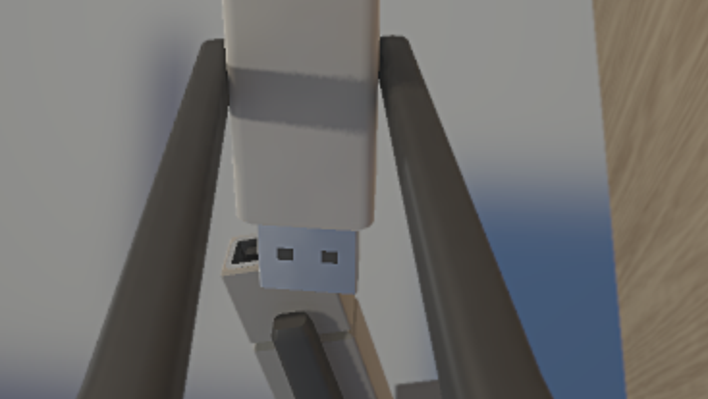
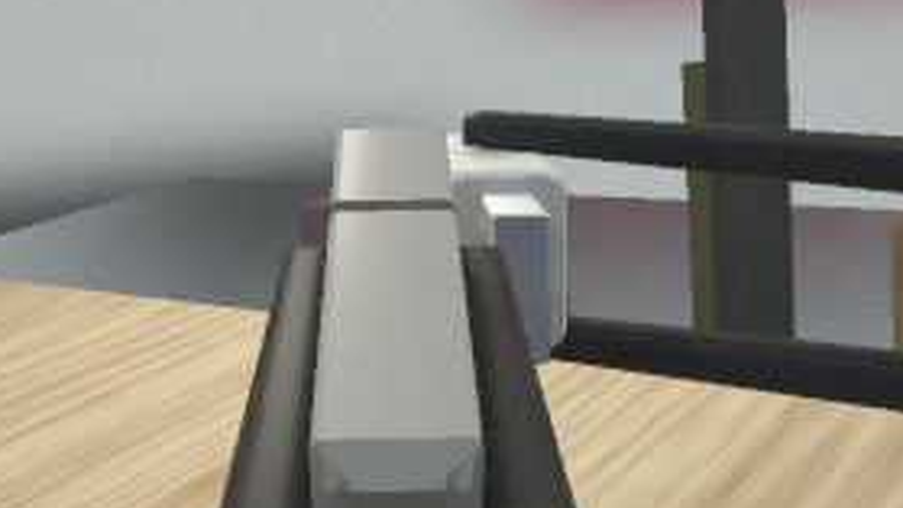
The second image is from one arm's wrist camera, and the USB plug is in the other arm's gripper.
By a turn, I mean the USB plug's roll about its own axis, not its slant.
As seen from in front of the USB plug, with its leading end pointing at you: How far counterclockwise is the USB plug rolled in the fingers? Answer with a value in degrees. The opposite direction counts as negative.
8
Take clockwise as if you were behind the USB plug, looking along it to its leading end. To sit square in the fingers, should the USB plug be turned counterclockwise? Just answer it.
Yes
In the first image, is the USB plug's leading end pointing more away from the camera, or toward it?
Away
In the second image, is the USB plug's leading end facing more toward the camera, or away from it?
Toward
